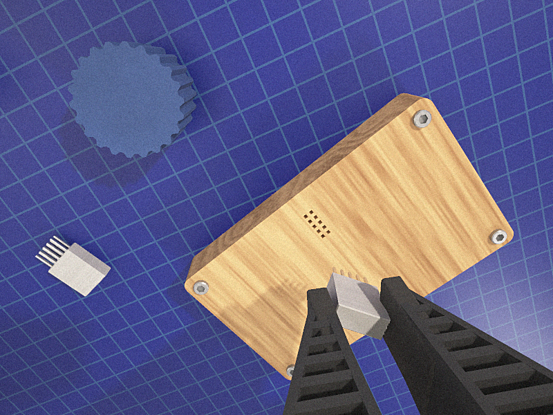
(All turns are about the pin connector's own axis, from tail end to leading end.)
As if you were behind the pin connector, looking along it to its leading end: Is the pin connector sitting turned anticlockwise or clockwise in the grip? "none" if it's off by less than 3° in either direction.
clockwise
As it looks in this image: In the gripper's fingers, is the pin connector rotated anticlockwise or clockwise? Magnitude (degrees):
clockwise, 24°
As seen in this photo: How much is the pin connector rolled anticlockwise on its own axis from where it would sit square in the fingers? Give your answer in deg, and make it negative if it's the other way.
-24
